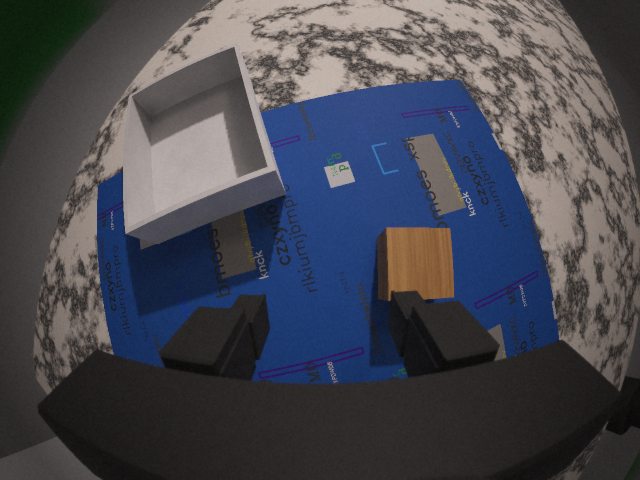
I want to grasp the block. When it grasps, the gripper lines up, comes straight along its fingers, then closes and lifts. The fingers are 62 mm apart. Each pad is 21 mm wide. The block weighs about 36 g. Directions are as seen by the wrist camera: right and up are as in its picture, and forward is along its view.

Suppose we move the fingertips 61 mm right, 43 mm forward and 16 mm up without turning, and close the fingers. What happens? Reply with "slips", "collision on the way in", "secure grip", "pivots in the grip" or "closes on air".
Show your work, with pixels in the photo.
Open fingertips: [370, 270] and [453, 266]
Their height above the table: 8 mm
Way in: clear.
The fingers overlap it by 30 mm from their tips.
Width at the pads: 42 mm
Once gripped, the pads press on it head-on.
Weight: about 36 g
Center of mass: [413, 265]
The pads can hold that.
Answer: secure grip

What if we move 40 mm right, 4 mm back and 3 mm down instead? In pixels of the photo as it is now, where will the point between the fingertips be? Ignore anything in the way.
[407, 316]

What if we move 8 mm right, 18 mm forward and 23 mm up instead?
[341, 263]

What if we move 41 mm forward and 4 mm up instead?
[326, 288]

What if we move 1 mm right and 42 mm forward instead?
[327, 294]

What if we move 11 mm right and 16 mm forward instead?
[347, 303]

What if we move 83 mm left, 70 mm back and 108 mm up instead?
[113, 50]
